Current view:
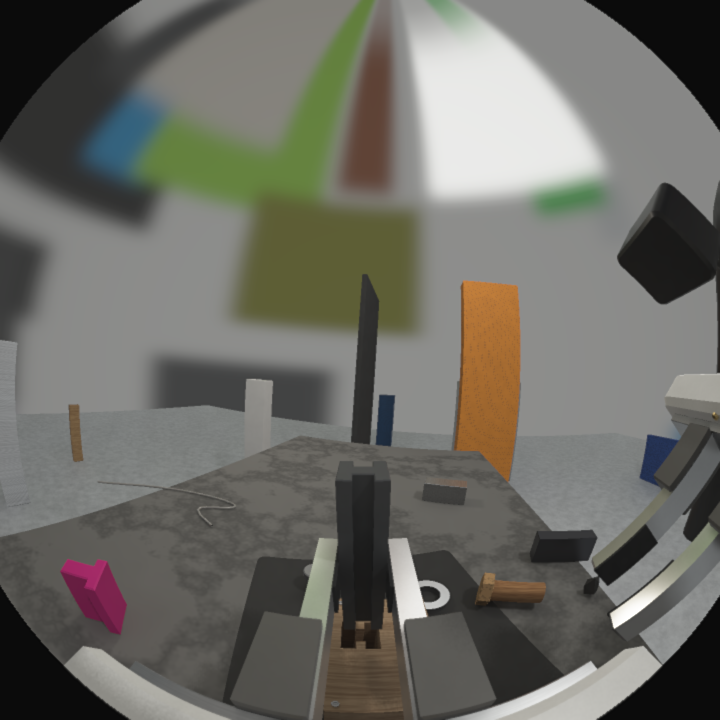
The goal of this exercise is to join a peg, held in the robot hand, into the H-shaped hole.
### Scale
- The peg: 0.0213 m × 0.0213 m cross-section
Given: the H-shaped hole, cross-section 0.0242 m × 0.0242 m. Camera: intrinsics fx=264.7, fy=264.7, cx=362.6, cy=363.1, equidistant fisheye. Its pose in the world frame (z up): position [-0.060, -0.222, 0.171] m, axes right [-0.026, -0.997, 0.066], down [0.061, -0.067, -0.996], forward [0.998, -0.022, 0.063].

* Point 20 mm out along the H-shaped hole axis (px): (362, 618)

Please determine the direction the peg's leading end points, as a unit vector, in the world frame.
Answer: [0.06, -0.07, -1.00]

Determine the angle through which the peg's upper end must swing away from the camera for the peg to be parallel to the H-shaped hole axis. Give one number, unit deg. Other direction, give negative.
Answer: +4
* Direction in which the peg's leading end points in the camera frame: [0.00, 1.00, 0.00]
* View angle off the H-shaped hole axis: 35 degrees

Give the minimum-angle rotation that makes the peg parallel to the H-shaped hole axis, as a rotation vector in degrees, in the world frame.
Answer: [4, 4, 0]
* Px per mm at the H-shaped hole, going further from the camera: 1.1
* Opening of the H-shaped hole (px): (360, 635)

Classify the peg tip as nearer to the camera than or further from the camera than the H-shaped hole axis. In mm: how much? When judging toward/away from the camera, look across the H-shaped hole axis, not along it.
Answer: Nearer, 2 mm

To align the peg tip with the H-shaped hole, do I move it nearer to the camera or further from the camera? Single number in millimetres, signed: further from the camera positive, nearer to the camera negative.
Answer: +2

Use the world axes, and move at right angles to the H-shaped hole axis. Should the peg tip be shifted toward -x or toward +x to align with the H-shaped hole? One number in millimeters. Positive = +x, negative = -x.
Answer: +2
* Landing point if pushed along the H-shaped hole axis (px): (360, 636)

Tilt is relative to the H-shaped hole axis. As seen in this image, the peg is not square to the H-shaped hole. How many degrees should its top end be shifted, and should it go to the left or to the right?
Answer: 3 degrees, to the right

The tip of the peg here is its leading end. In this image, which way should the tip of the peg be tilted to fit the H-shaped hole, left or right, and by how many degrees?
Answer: Left, 3 degrees
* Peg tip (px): (363, 616)

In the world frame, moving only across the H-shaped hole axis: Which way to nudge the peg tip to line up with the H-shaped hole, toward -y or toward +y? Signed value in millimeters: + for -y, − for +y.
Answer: 0
